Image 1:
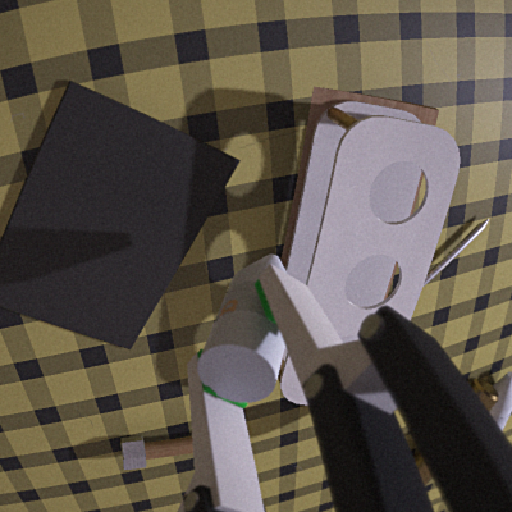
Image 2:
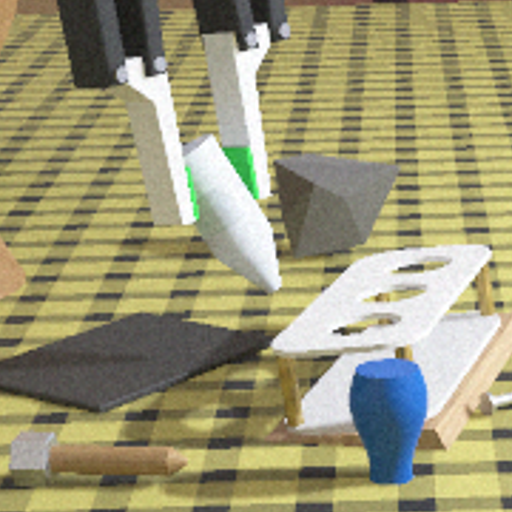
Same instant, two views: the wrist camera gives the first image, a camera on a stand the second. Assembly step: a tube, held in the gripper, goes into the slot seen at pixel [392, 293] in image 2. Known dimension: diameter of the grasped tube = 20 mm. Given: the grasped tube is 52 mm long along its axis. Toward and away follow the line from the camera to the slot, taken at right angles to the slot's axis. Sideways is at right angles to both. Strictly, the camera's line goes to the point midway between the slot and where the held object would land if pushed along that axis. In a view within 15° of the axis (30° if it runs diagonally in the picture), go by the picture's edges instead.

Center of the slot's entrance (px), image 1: [373, 282]
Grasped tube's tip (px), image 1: [272, 260]
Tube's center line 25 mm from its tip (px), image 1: [258, 307]
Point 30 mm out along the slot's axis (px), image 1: [408, 331]
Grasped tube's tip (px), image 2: [274, 289]
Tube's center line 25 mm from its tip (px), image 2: [231, 224]
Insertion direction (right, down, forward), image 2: [0.14, 0.94, 0.30]
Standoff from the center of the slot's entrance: 3 mm
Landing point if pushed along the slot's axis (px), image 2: [275, 297]
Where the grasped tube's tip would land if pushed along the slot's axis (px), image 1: [270, 256]

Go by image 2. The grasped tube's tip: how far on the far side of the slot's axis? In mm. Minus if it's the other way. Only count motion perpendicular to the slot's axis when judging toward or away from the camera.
20

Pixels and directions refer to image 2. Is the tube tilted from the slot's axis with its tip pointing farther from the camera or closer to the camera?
Farther

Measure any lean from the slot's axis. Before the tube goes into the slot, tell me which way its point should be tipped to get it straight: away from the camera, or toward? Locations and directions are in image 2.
Toward

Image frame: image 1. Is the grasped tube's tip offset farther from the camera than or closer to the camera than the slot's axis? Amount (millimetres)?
33 mm closer
